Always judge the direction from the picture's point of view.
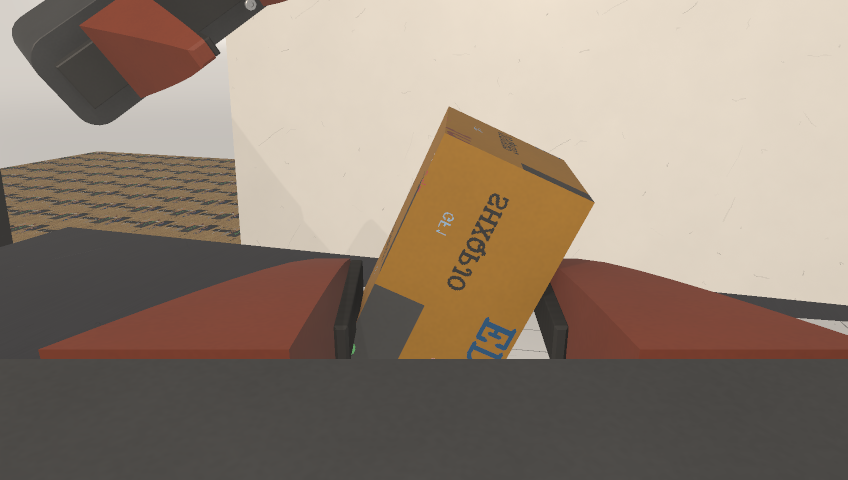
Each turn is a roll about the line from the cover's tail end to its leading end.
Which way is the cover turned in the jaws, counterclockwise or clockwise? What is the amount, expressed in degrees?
Clockwise, 24°

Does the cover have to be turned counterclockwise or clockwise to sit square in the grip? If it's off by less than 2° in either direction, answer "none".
Counterclockwise
